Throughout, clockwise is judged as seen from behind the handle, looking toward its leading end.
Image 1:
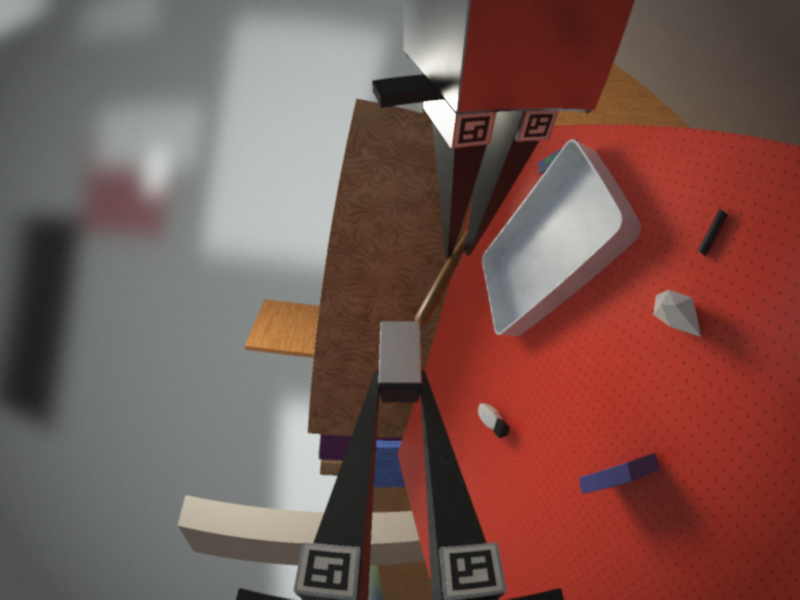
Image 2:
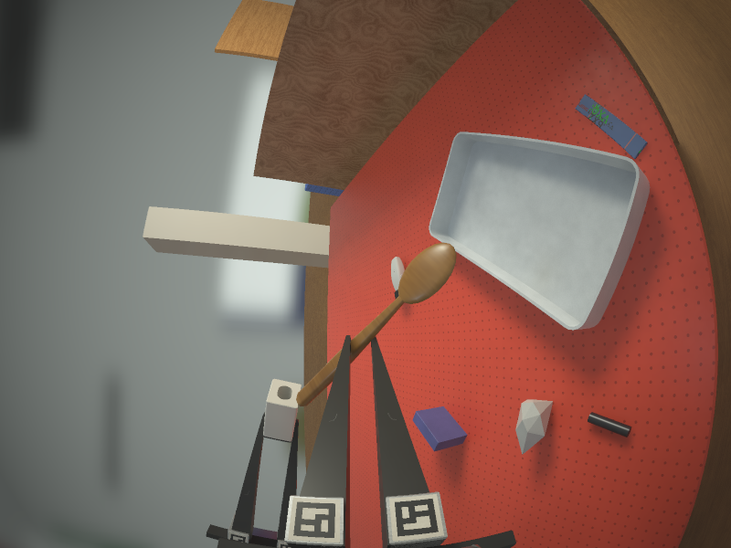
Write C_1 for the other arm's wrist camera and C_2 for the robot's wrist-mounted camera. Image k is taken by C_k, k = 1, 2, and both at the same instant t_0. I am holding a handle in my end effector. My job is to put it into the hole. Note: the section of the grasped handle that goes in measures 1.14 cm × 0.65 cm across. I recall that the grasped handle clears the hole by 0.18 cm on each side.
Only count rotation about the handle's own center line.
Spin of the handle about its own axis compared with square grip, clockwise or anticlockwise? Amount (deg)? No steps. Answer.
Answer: 34° anticlockwise

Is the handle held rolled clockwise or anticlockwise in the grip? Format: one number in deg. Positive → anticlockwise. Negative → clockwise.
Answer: 34
